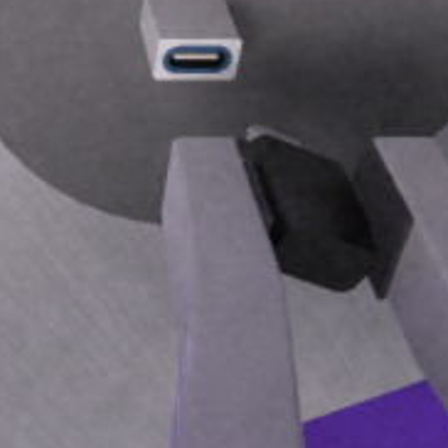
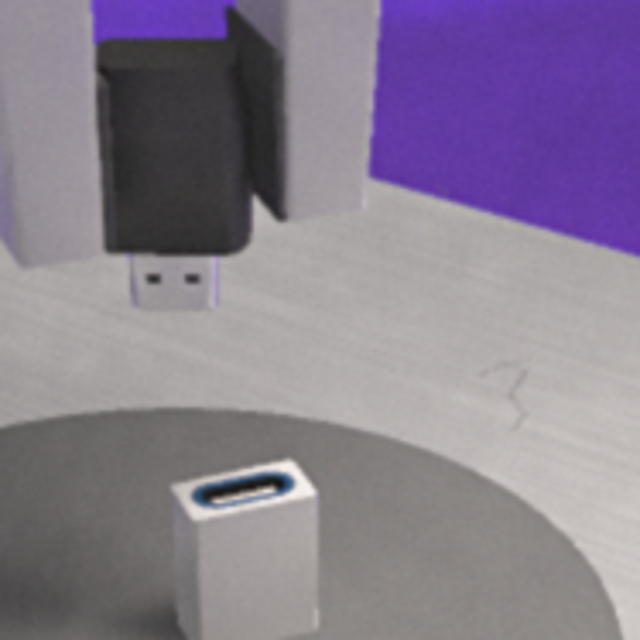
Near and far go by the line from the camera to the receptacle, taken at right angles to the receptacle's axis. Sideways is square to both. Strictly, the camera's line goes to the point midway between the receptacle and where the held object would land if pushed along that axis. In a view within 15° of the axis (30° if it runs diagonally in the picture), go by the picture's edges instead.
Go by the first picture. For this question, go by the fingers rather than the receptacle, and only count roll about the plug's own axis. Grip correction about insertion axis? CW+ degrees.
-23.9°
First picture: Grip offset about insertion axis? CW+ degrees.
+23.9°
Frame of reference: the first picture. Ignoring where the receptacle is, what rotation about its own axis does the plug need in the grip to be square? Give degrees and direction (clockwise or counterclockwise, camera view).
23.9° counterclockwise
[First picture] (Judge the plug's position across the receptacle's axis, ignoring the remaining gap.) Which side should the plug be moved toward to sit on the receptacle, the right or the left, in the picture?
left
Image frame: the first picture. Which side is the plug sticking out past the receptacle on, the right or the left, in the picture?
right
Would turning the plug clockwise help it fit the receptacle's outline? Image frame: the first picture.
No.
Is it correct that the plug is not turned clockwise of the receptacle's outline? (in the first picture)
No
